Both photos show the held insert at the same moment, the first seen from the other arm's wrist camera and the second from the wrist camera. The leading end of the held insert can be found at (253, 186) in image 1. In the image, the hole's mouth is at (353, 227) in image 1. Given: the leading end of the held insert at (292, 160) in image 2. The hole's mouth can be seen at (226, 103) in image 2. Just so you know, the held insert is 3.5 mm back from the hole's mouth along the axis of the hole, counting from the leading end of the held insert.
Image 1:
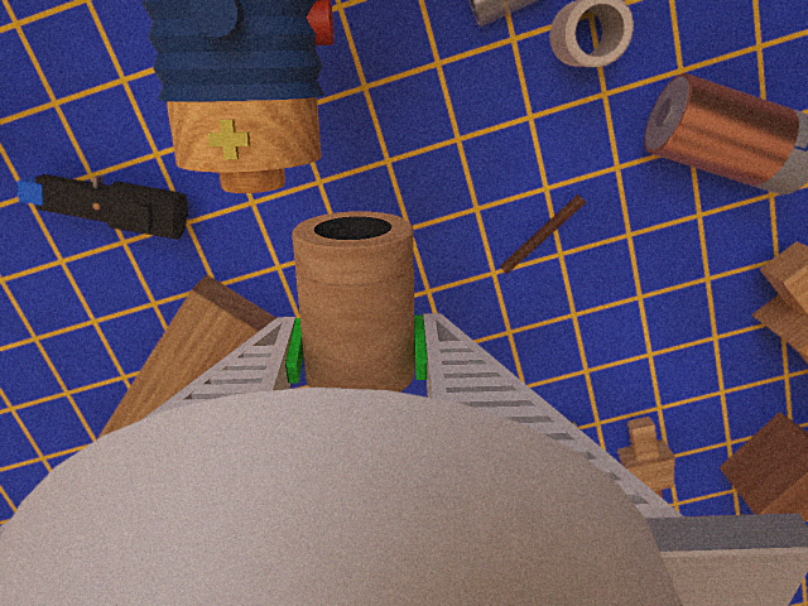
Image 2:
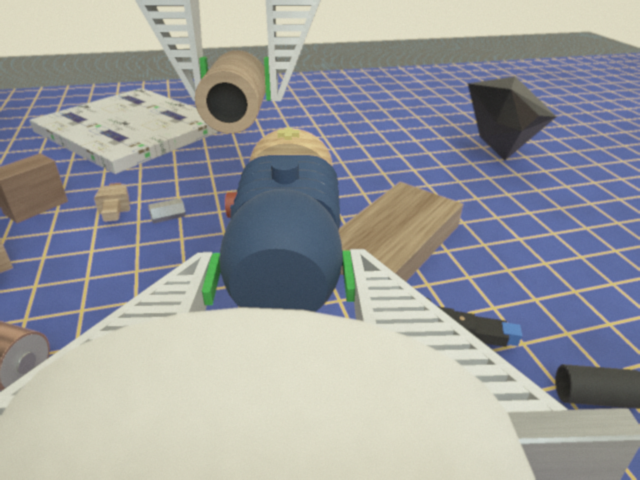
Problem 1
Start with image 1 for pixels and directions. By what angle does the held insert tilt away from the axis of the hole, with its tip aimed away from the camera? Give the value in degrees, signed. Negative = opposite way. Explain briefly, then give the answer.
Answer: If it were straight, the held insert would be seen about 77° from end-on
It's seen about 79° from end-on
Its rear end leans 79 - 77 = 2° further from the camera, so its tip points nearer to the camera
Final answer: -2
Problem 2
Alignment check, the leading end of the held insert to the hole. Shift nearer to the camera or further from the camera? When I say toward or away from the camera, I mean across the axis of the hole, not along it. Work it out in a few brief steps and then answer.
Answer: Image 1: tip at (253, 186), hole at (353, 227)
Image 2: tip at (292, 160), hole at (226, 103)
Let g be the gap along the axis, d the offset away from image 1's camera, and s the offset to the right in image 1
s ≈ -20.4 mm
In image 1 it looks 10.4 mm out along the axis: 0.95 g + 0.3 d + 0.03 s = 10.4
In image 2 it looks 32.4 mm across the axis (right is positive): 0.67 d - 0.74 s = 32.4
Solving: g = 3.4 mm, d = 25.8 mm
Final answer: Nearer
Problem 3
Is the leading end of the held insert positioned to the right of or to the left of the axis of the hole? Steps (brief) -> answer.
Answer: Tip at (253, 186), hole at (353, 227)
Gap along the axis ≈ 3.5 mm
Pushed straight in, it lands at (255, 201)
Its miss has a component of 94.3 px to the left
Scale that way ≈ 4.61 px/mm
Offset = 94.3 / 4.61 = 20.5 mm
Final answer: Left
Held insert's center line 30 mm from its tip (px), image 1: (237, 47)
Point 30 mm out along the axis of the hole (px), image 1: (344, 70)
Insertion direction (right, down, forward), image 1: [0.01, 0.91, 0.41]
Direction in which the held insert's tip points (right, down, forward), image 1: [0.02, 0.92, 0.38]
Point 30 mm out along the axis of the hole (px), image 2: (211, 130)
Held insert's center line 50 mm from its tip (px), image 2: (284, 229)
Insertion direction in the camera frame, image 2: [0.00, -0.54, 0.84]
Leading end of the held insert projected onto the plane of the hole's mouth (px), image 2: (292, 157)
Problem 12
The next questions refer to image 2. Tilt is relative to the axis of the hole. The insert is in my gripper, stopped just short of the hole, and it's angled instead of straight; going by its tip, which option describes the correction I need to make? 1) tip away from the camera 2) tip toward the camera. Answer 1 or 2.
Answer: 1
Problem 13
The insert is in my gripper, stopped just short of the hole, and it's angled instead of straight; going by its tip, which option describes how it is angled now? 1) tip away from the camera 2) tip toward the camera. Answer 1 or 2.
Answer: 2
